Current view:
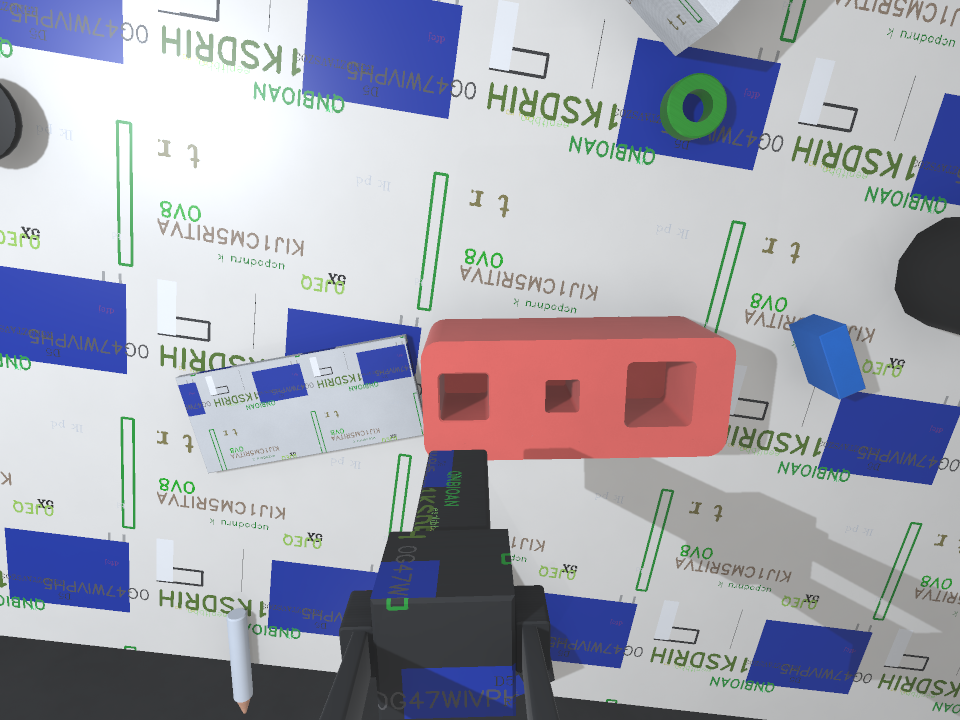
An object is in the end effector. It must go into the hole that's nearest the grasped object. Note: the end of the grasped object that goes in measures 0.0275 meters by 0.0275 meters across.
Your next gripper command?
Tilt the object's back end 3° further from the camera, pivoting on its leading end. Shift the object 0.8 mm to the right and 17.0 mm nearer to the camera. Then push it straight in.
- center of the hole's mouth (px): [464, 397]
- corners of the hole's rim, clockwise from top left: [438, 374], [489, 373], [489, 420], [440, 421]
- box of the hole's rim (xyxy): [438, 373, 489, 421]
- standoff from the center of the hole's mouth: 64.5 mm
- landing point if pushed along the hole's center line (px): [461, 425]
